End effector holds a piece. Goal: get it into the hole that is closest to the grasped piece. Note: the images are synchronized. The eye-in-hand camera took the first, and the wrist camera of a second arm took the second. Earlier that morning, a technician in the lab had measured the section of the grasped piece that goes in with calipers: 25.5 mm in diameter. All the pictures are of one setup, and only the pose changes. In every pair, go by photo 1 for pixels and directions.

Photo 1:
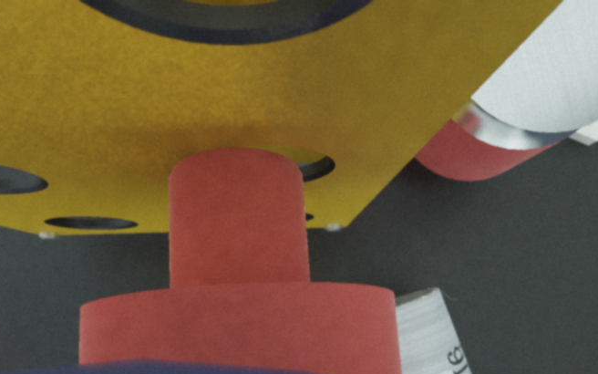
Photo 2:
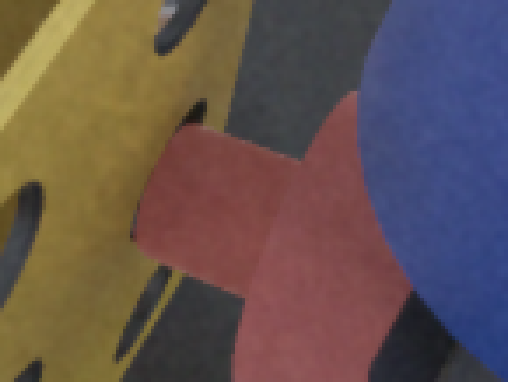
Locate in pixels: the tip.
(236, 176)
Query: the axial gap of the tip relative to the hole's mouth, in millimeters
1.8 mm

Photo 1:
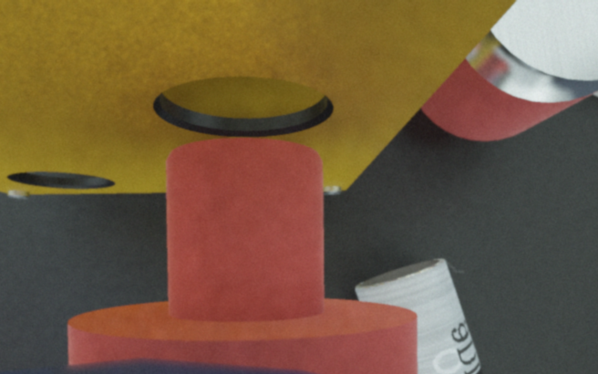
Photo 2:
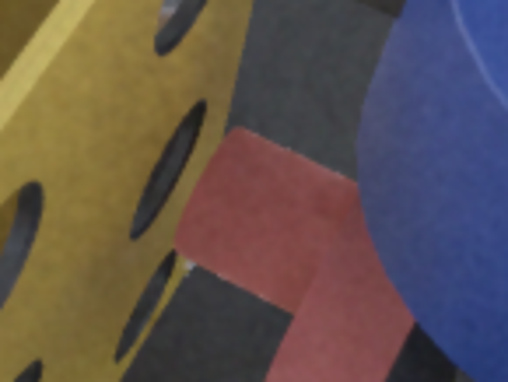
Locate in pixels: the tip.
(245, 158)
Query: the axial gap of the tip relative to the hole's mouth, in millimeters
7.4 mm

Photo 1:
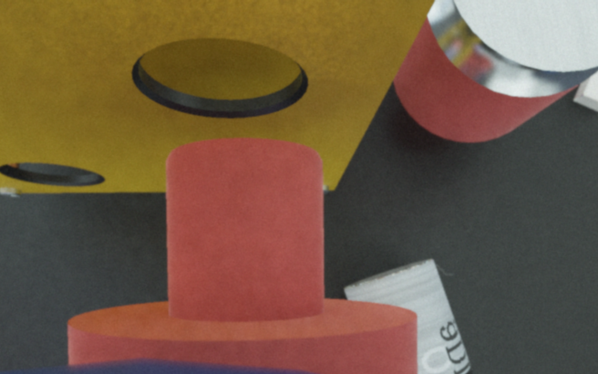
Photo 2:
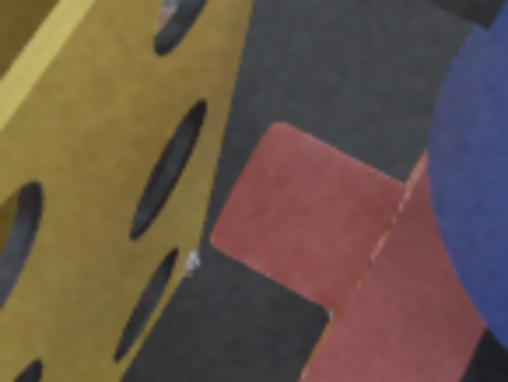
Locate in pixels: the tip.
(245, 158)
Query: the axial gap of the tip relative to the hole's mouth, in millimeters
12.6 mm

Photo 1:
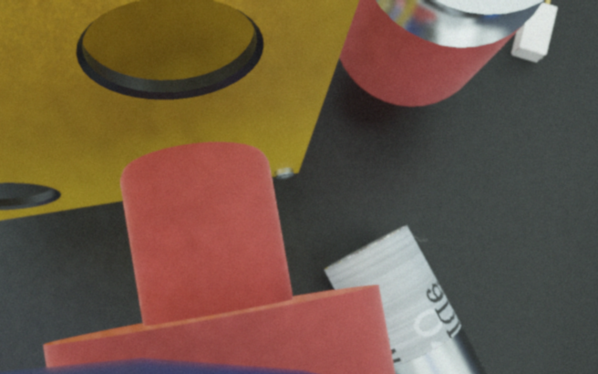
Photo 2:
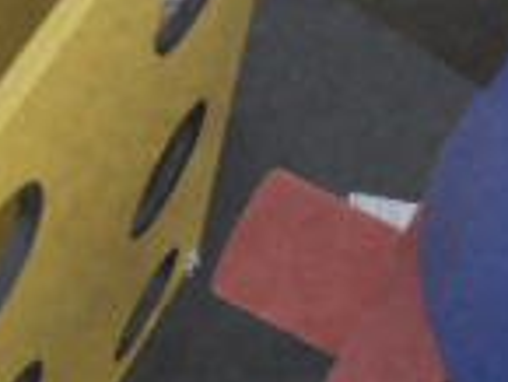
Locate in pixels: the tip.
(195, 167)
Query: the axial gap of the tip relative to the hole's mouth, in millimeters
16.0 mm

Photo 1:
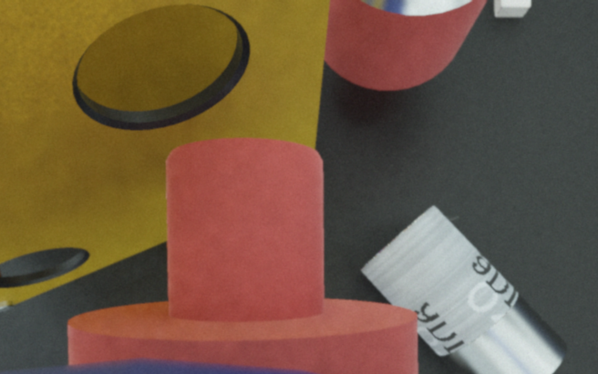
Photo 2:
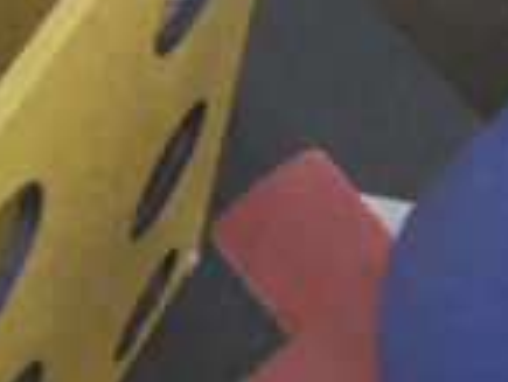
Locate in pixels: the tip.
(245, 158)
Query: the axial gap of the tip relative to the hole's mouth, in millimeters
16.1 mm
